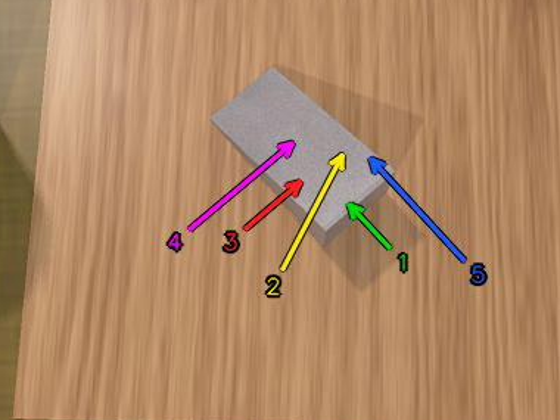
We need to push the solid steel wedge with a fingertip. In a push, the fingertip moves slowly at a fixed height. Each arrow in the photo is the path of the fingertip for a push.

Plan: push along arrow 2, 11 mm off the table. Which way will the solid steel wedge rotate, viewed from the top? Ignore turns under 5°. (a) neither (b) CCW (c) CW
b
